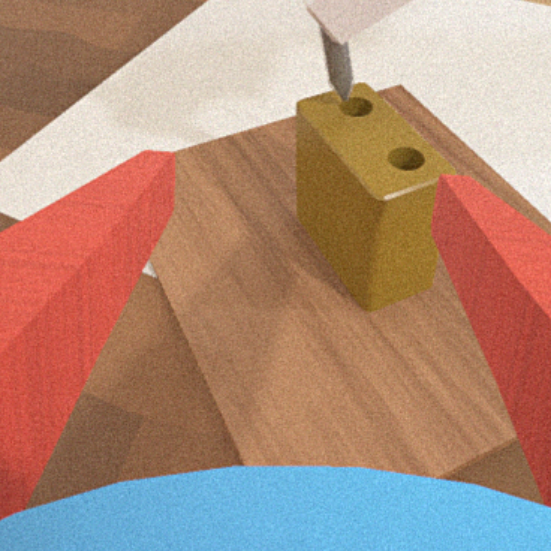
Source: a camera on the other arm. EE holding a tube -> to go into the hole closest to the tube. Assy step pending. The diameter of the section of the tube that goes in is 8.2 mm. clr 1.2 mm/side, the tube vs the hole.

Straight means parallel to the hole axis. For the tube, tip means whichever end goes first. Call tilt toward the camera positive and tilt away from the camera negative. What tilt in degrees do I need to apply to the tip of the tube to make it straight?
+7°

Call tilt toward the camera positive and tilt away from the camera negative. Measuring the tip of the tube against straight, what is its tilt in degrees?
-7°

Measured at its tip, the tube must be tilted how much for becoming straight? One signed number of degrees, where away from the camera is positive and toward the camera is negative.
-7°

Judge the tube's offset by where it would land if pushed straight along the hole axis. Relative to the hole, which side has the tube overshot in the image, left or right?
Left

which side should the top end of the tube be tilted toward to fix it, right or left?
right

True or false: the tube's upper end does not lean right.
true
